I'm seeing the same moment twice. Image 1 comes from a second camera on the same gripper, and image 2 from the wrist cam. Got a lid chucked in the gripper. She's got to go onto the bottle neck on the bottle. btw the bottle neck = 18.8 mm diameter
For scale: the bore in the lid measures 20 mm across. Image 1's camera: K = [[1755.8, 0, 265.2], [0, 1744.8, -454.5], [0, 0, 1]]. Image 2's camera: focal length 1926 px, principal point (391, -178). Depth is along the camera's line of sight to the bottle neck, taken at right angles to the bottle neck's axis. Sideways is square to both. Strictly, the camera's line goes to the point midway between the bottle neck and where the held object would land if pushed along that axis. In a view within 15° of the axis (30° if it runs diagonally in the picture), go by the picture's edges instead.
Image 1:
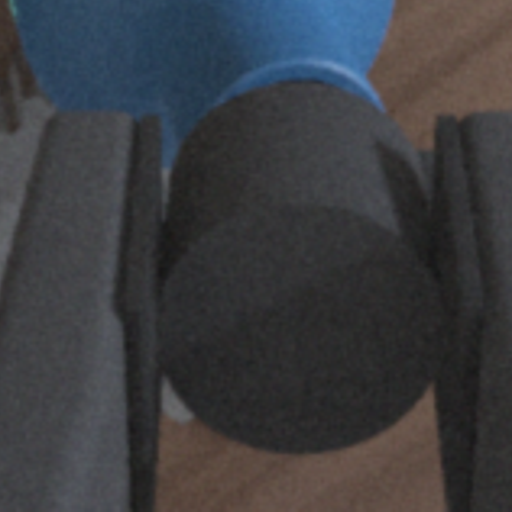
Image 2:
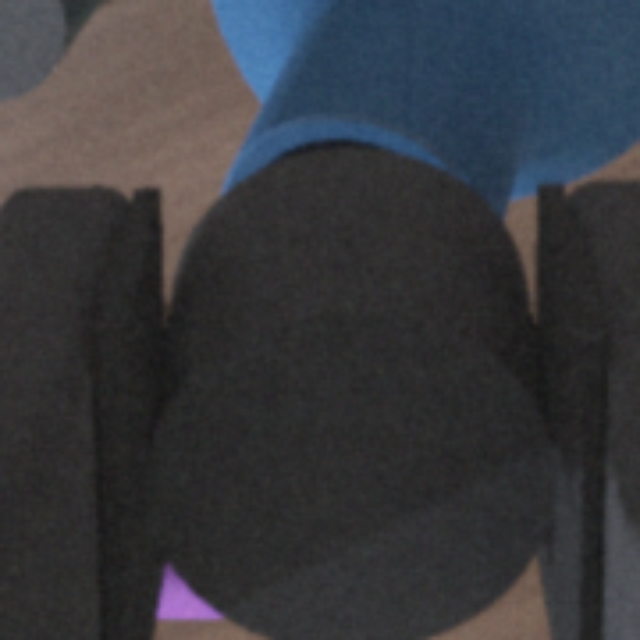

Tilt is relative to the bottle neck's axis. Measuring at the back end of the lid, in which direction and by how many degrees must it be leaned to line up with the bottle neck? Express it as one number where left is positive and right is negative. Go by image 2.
+11°

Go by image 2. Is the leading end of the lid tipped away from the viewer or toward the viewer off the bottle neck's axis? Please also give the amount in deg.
7° away

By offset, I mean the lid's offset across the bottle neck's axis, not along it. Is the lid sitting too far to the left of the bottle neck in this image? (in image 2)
No

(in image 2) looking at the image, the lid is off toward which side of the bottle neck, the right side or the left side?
the right side
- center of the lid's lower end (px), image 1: (296, 195)
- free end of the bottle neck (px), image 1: (292, 157)
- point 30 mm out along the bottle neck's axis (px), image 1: (389, 356)
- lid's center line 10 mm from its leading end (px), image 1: (298, 267)
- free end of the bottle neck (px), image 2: (353, 238)
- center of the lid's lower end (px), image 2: (350, 302)
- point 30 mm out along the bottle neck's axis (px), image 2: (227, 568)
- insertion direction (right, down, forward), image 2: [0.20, -0.39, 0.90]
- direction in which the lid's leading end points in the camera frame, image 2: [-0.02, -0.33, 0.94]
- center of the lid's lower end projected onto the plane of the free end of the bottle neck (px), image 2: (372, 241)
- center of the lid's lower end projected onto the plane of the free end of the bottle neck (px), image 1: (278, 157)

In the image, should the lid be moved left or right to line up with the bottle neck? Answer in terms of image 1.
Right
